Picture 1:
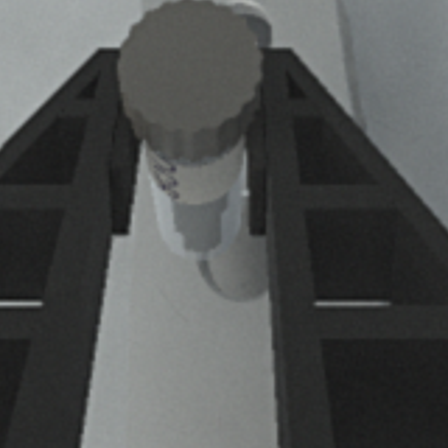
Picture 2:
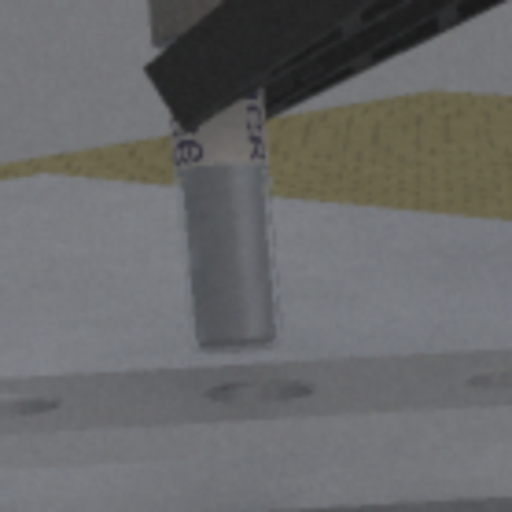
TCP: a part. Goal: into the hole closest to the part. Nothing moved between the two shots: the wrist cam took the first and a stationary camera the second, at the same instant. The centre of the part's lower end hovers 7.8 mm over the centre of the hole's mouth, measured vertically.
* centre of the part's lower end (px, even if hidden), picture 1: x=199, y=216
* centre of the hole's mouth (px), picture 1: x=244, y=244
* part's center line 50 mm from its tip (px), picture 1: x=191, y=80
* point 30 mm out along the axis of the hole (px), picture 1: x=193, y=188
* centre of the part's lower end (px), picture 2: x=237, y=349
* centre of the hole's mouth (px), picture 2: x=261, y=391
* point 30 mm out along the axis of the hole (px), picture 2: x=247, y=196
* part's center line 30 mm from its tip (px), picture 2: x=220, y=151
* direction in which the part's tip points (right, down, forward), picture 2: [0.09, 1.00, 0.01]
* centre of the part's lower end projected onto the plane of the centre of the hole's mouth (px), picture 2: x=241, y=400
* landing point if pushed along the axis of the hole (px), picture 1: x=212, y=229
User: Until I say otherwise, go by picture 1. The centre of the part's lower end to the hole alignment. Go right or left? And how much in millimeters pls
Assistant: right, 6 mm
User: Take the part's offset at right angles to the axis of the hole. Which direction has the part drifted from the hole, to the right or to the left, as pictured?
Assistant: It has drifted to the left.
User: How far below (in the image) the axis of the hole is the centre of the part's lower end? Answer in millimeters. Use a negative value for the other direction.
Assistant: -3
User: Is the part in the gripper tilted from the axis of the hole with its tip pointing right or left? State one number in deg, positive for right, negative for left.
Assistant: -16
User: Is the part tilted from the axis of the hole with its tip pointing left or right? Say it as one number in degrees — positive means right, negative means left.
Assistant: -16
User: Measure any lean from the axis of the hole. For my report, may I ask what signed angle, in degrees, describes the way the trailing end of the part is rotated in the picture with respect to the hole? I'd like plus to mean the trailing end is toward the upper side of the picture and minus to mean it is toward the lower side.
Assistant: +2°
